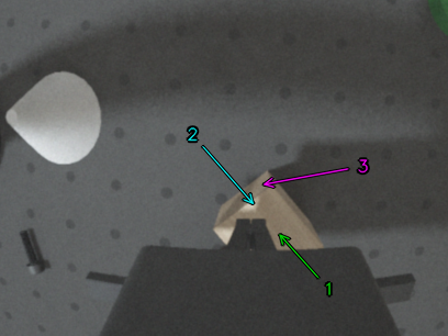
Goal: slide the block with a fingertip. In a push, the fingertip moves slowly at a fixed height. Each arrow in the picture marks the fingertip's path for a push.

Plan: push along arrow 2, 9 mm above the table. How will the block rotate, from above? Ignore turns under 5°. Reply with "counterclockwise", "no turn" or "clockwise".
no turn
